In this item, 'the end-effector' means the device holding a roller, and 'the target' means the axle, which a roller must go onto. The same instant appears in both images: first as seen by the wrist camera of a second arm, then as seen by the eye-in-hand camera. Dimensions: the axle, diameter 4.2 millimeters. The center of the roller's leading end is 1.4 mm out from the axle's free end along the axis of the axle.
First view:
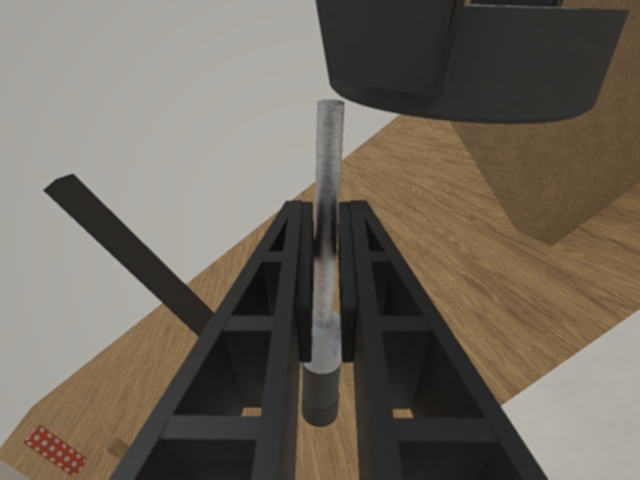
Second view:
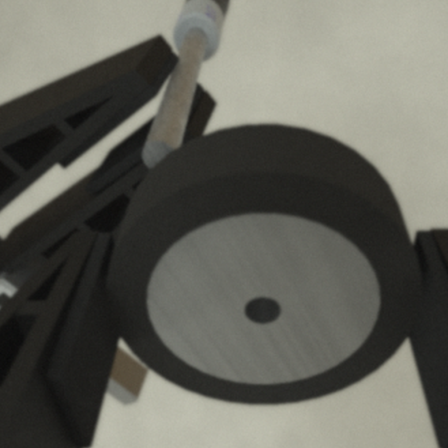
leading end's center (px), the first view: [451, 92]
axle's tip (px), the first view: [330, 102]
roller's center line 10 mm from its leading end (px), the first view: [465, 17]
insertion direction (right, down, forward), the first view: [-0.02, 0.85, 0.52]
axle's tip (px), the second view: [159, 156]
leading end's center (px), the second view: [262, 251]
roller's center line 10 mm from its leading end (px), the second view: [262, 301]
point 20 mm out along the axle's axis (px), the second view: [127, 258]
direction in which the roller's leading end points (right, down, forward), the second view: [0.03, -0.67, 0.74]
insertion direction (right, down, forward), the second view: [0.04, -0.67, 0.74]
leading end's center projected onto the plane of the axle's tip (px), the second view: [262, 245]
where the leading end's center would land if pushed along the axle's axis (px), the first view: [449, 102]

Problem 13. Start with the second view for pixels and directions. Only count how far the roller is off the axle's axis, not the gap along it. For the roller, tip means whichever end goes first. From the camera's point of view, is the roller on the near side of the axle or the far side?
The far side.

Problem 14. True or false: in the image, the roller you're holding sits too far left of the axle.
False

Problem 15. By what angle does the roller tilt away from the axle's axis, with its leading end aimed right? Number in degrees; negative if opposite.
-1

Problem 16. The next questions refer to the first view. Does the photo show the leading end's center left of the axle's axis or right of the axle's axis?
right

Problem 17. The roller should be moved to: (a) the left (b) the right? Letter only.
a
